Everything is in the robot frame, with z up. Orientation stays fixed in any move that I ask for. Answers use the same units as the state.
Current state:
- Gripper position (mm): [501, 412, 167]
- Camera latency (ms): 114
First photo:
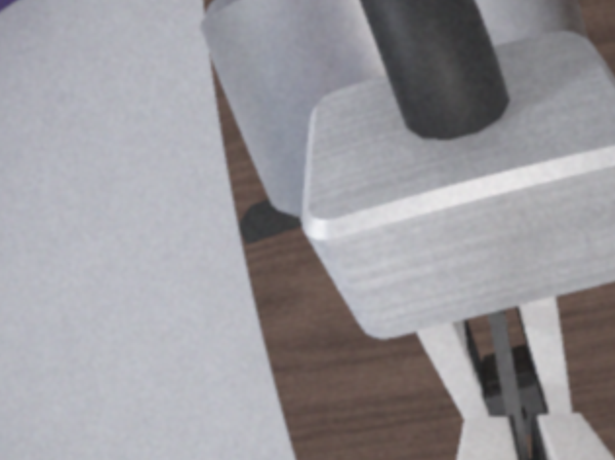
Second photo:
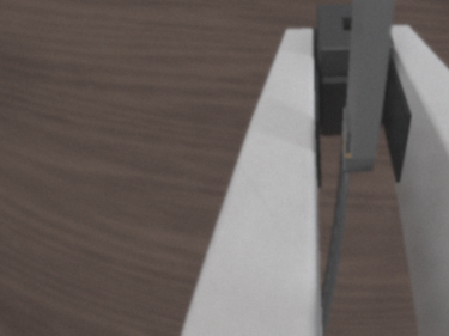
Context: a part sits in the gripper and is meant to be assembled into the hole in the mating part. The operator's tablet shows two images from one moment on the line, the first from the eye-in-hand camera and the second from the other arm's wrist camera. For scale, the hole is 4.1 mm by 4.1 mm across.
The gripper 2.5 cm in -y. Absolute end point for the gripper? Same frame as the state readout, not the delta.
[501, 387, 167]
